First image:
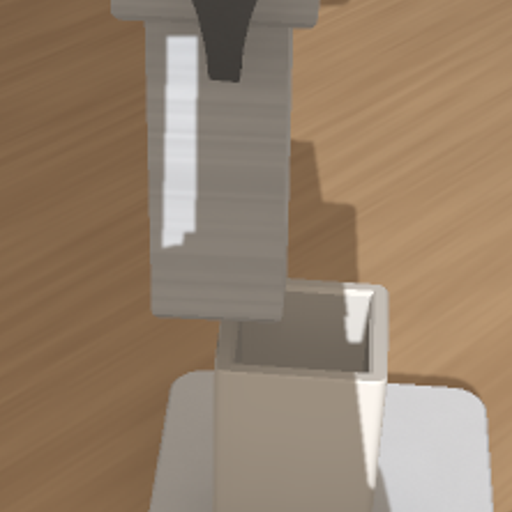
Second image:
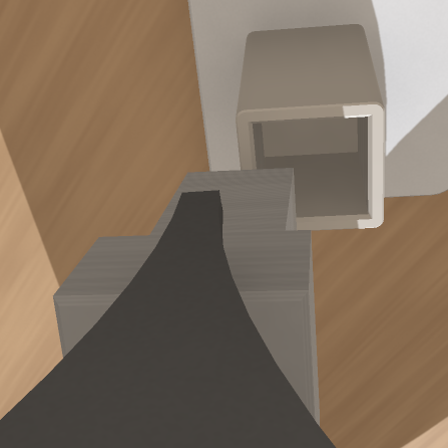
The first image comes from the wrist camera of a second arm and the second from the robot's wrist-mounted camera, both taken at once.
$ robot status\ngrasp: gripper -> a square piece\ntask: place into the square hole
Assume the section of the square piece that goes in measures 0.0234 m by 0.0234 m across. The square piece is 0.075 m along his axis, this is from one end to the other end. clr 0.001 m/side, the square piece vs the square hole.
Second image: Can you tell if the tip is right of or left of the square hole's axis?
Left

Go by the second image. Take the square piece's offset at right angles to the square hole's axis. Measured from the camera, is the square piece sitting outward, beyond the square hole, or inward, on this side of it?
Outward

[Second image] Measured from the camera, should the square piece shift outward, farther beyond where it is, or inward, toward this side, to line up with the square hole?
Inward

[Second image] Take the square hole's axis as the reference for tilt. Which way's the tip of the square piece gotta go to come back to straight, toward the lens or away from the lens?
Toward

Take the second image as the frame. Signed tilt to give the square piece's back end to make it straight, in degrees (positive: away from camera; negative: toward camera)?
+14°
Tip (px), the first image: (221, 298)
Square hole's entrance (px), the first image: (304, 326)
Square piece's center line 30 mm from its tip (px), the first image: (222, 137)
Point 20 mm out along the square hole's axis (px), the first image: (309, 237)
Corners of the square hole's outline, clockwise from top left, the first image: (243, 284), (370, 293), (368, 370), (233, 361)
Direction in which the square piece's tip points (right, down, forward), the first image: [-0.04, 0.85, 0.53]
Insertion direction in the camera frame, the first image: [-0.07, 0.70, 0.71]
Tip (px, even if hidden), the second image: (244, 218)
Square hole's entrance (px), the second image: (312, 172)
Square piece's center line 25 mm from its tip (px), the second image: (231, 261)
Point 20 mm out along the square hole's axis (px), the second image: (314, 219)
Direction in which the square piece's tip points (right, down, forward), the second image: [0.11, -0.31, 0.94]
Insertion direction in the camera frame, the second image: [0.06, -0.53, 0.85]
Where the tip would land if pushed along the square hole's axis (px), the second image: (246, 197)
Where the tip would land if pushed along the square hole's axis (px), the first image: (221, 338)

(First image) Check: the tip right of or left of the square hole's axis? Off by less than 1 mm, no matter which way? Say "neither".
Left

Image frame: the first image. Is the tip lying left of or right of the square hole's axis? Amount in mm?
Left, 16 mm
